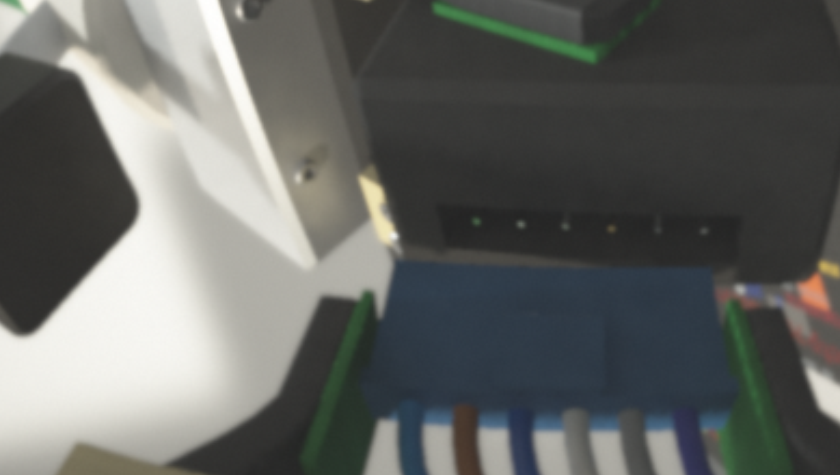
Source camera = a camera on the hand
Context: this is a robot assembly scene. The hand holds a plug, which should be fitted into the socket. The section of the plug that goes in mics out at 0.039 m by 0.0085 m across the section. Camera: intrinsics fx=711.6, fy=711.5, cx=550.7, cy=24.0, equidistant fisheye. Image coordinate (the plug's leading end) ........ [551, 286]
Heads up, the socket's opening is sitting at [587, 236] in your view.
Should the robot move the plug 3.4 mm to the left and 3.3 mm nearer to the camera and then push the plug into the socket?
No. That move goes the wrong way. Tilt the plug's back end 7 degrees to the left, pivoting on its leading end. Twist it 5 degrees anticlockwise, as seen from its back end. Shift the plug 3.4 mm to the right and 3.3 mm nearer to the camera. Then slide it straight in.

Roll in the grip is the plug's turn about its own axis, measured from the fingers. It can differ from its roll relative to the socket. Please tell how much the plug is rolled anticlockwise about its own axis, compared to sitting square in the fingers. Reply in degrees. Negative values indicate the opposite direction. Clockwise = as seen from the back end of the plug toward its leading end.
0
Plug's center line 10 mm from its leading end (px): [550, 352]
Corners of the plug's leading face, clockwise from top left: [394, 257], [710, 265], [699, 305], [403, 298]
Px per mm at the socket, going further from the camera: 5.1
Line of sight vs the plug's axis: 52 degrees
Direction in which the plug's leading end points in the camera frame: [0.02, -0.52, 0.85]
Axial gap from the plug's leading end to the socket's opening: 6.5 mm
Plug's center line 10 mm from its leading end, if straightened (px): [539, 351]
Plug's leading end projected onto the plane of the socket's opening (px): [559, 248]
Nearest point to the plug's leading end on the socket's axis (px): [581, 274]
